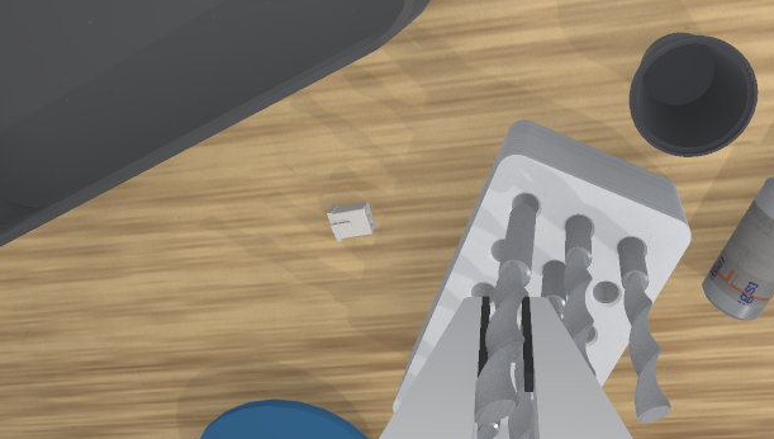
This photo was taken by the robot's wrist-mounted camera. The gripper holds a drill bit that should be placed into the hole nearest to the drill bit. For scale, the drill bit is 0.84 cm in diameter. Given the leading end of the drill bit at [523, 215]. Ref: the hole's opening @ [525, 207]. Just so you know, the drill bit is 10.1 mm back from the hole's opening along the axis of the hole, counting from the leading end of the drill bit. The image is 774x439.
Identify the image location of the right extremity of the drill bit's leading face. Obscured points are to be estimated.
[533, 217]
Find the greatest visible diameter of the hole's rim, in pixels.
28 px
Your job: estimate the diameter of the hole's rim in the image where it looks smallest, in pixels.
24 px
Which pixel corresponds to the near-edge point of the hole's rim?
[527, 194]
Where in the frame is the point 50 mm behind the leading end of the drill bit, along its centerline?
[513, 284]
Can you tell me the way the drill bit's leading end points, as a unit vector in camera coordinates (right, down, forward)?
[0.07, -0.27, 0.96]
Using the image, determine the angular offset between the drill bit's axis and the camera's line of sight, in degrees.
20 degrees
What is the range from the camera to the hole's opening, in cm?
22.3 cm
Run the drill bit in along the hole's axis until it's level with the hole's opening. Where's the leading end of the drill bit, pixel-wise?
[525, 201]
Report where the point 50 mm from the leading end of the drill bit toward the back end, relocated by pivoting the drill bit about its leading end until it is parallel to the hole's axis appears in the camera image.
[508, 308]
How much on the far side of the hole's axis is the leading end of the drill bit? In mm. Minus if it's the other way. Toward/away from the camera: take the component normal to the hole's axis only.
-1.9
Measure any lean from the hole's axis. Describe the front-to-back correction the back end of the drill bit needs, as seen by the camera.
Leaning away from the camera
